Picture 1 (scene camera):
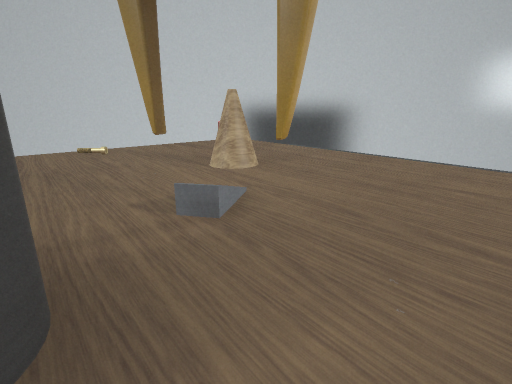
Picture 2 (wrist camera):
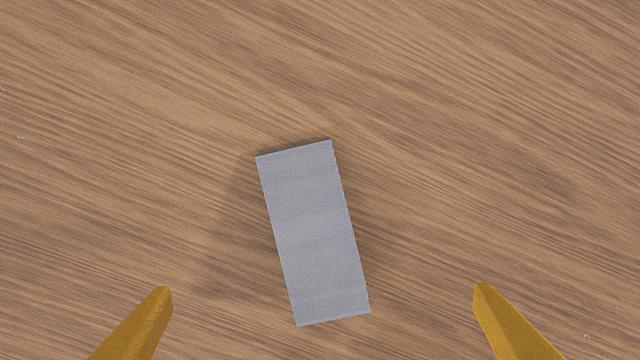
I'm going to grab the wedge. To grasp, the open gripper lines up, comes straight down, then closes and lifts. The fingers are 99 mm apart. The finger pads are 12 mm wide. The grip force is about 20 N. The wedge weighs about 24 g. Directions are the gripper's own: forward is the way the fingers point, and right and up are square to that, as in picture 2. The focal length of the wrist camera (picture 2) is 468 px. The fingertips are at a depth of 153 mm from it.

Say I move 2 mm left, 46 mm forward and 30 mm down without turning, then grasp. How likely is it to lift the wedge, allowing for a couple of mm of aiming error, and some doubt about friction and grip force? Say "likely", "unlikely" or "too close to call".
likely

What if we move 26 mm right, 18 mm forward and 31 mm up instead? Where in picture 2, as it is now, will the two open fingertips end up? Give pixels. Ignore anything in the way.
(250, 190) and (541, 186)

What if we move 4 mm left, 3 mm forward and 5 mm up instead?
(160, 281) and (460, 277)

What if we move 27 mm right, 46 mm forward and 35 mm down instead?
(271, 301) and (493, 299)

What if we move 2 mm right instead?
(178, 298) and (480, 295)

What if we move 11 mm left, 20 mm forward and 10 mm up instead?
(152, 243) and (428, 240)

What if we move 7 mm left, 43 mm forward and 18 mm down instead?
(190, 272) and (421, 269)
